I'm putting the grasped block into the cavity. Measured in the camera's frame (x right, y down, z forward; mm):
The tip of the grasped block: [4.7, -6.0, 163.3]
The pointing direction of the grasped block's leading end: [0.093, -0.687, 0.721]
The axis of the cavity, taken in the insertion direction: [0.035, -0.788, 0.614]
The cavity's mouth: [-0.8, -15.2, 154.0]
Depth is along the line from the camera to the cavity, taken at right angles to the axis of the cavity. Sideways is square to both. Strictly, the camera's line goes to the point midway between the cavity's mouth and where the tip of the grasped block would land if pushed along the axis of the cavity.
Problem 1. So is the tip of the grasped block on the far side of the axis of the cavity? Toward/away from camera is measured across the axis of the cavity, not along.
Yes
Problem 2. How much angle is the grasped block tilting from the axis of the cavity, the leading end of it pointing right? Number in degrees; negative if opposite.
3
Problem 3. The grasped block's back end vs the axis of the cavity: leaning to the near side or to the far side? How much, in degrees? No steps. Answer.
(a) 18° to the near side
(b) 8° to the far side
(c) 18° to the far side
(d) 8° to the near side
d
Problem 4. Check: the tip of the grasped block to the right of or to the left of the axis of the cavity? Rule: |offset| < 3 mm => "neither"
Right
